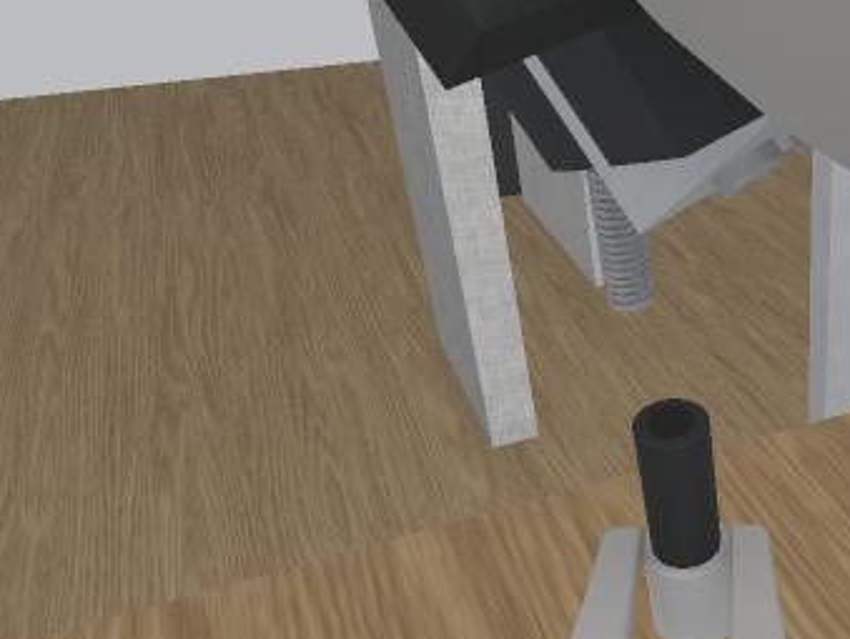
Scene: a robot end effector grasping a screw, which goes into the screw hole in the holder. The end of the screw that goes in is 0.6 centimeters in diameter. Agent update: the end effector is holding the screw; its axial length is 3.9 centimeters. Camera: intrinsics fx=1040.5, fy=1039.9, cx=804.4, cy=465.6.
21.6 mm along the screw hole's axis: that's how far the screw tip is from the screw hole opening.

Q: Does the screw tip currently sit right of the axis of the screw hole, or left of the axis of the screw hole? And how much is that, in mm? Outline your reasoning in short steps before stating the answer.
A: Tip at (631, 299), screw hole at (670, 421)
Gap along the axis ≈ 21.6 mm
Pushed straight in, it lands at (650, 432)
Its miss has a component of 21.6 px left
Scale that way ≈ 7.34 px/mm
Offset = 21.6 / 7.34 = 2.9 mm
So: left, 2.9 mm
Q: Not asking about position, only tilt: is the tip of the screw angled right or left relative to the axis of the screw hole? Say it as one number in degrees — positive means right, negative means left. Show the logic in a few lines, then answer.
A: Tip at (631, 299)
10 mm back along its center line: (620, 226)
If it were straight, that would be at (620, 226)
The difference has a component of 0.0 px right
At about 8.71 px/mm, that's 0.0 / 8.71 = 0.0 mm
Its rear end leans asin(0.0 / 10) = 0° that way
So: 0
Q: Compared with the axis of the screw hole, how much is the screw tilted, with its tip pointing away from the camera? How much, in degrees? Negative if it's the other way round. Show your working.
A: Tip at (631, 299)
10 mm back along its center line: (620, 226)
If it were straight, that would be at (620, 226)
The difference has a component of 0.0 px away from the camera
At about 4.33 px/mm, that's 0.0 / 4.33 = 0.0 mm
Its rear end leans asin(0.0 / 10) = 0° that way
So: 0
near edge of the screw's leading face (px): (632, 312)
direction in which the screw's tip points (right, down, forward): [0.01, 0.73, 0.68]
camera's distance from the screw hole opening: 14.5 cm
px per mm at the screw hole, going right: 7.3
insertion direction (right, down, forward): [0.01, 0.73, 0.68]
